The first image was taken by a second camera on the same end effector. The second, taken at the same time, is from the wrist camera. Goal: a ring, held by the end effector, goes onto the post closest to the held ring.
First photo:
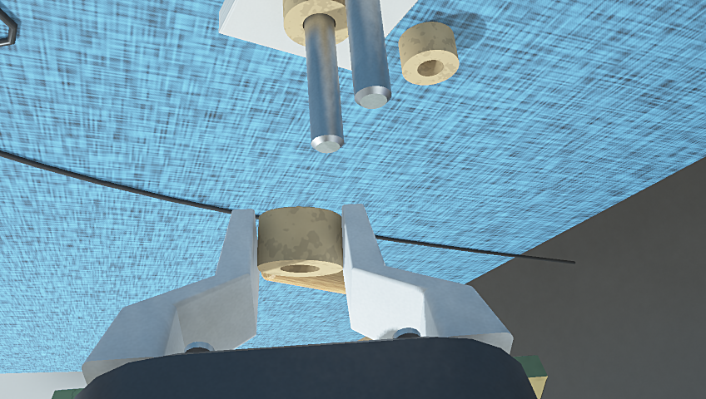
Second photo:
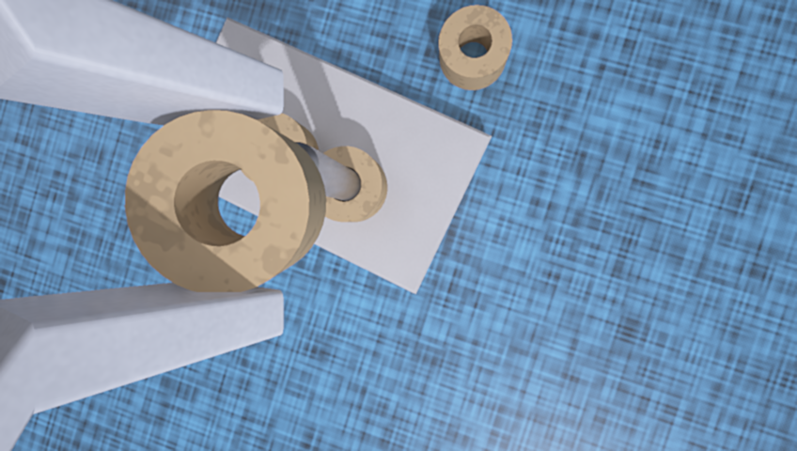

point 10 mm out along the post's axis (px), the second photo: [274, 156]
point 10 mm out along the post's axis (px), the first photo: [330, 179]
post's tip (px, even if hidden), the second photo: [293, 164]
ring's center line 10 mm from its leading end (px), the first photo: [300, 255]
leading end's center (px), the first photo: [300, 218]
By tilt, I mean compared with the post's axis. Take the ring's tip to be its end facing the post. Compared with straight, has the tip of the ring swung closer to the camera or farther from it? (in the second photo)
farther
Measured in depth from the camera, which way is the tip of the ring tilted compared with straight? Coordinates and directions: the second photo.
Away from the camera
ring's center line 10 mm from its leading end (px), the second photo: [227, 203]
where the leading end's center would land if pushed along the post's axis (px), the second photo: [298, 207]
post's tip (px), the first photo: [327, 147]
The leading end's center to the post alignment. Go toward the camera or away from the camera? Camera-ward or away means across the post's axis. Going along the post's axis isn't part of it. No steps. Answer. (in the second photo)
away
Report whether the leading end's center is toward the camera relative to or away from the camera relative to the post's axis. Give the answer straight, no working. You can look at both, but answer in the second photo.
toward
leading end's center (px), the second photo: [252, 202]
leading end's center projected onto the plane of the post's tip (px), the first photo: [297, 149]
